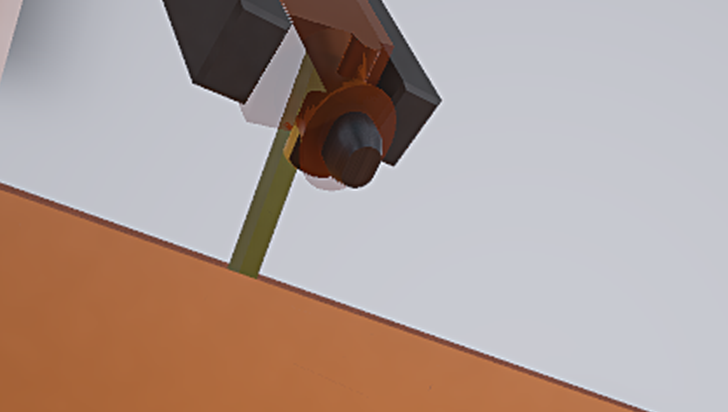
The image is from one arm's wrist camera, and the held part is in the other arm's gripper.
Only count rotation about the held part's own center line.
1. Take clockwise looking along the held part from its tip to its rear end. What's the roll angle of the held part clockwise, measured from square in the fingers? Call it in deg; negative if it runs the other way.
-10.0

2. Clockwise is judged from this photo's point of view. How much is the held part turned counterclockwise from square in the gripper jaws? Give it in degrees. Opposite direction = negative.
10.0
